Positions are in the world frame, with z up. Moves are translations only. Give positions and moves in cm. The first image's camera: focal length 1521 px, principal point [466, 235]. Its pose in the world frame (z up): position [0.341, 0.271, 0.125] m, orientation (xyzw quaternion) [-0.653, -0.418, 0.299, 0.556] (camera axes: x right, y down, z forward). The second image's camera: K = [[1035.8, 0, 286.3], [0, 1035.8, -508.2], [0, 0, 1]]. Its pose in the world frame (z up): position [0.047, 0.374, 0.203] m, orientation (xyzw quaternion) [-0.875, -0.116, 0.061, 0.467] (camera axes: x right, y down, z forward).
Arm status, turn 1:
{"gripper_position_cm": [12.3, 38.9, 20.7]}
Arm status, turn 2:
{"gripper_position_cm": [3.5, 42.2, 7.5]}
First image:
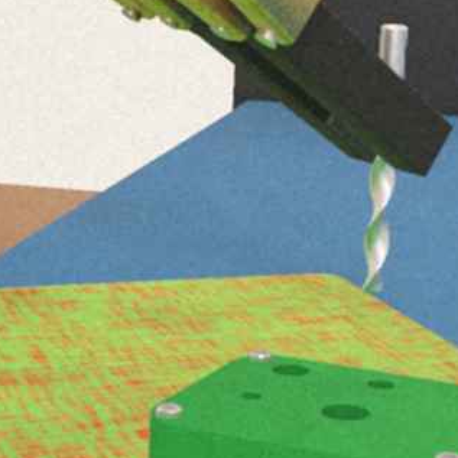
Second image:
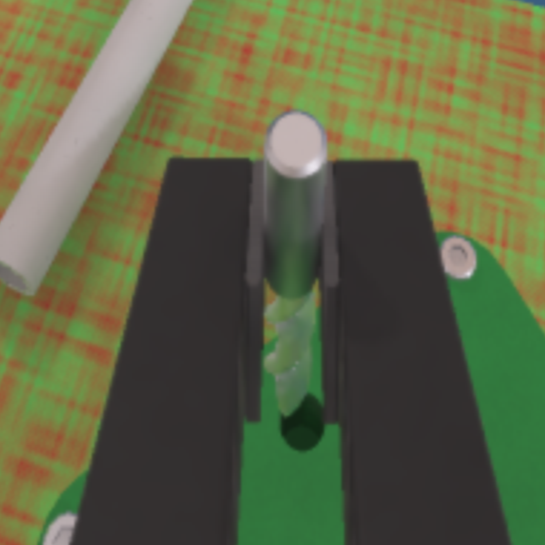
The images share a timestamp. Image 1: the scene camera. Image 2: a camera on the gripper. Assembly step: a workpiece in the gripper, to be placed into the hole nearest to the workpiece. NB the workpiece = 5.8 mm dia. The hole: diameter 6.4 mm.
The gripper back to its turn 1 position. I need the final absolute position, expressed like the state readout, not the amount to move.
[12.3, 38.9, 20.7]
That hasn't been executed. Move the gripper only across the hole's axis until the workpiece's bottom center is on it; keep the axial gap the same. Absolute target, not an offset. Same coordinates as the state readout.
[3.6, 42.5, 7.5]
